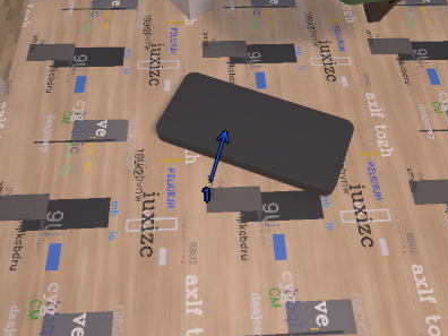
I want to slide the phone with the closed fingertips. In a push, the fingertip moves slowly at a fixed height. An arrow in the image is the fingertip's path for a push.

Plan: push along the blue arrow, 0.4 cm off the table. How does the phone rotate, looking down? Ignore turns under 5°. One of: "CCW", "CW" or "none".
CW
